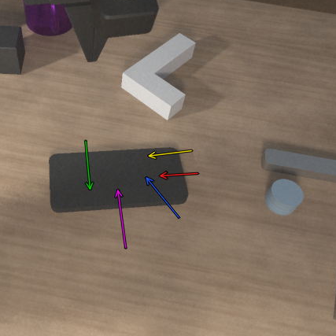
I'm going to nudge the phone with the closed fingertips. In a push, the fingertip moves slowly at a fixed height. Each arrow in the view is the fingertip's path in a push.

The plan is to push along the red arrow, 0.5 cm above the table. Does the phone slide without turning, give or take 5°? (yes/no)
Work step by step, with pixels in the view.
The push goes from (197, 173) to (160, 175).
In the view, it goes mostly left.
The center of mass is at (117, 178).
The push's line passes through the center of mass.
Pushing left, through the center of mass, slides it with almost no turn.
Answer: yes
